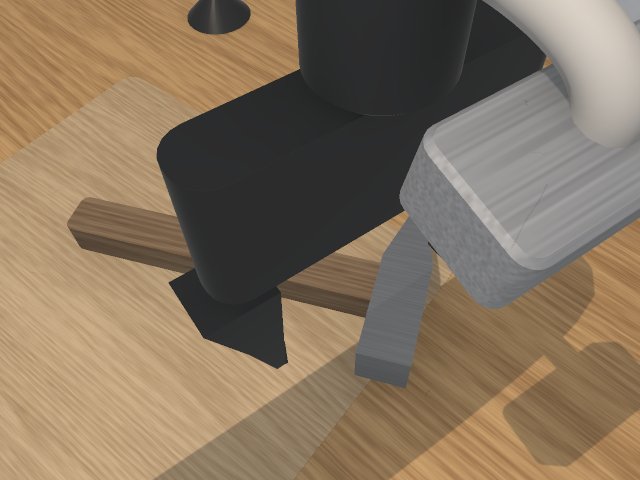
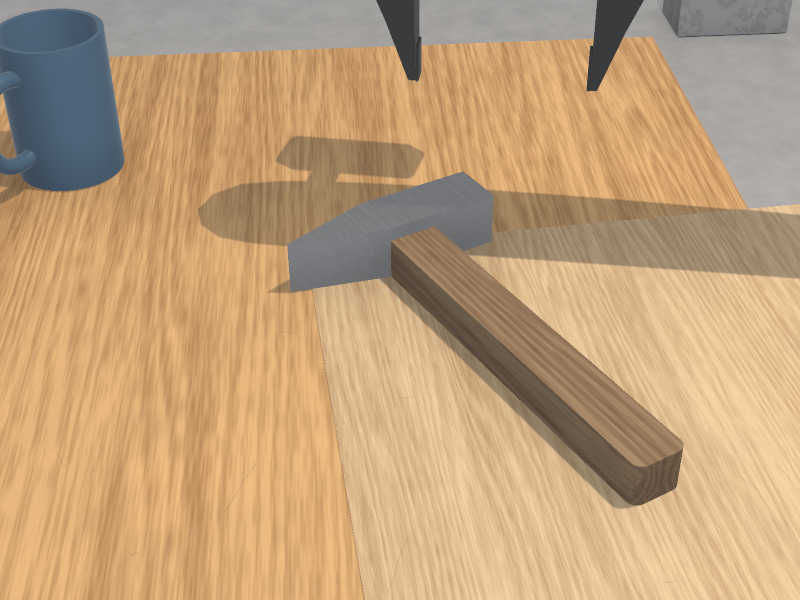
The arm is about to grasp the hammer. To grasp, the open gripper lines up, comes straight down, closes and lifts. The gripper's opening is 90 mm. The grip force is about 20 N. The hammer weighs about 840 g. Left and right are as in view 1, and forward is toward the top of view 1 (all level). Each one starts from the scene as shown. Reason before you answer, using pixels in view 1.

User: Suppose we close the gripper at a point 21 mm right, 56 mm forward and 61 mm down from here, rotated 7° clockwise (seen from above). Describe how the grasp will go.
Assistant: Open fingertips: (323, 299) and (451, 239)
Their height above the table: 39 mm
Way in: clear.
Between the pads: nothing. They close 8 mm short of it.
Answer: The fingers miss it, and close on air.

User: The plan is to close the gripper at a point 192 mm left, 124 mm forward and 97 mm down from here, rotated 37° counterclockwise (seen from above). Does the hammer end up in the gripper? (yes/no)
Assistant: Open fingertips: (48, 269) and (115, 174)
Their height above the table: 4 mm
Way in: clear.
The fingers overlap it by 20 mm from their tips.
They meet a corner or a slope.
That's too steep for friction to hold.
Answer: no

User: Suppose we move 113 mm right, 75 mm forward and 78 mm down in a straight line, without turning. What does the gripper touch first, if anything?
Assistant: Path of the gripper's tip: (362, 299) to (529, 255)
Height above the table: 100 mm to 23 mm
Nothing is in the way.
Answer: Nothing
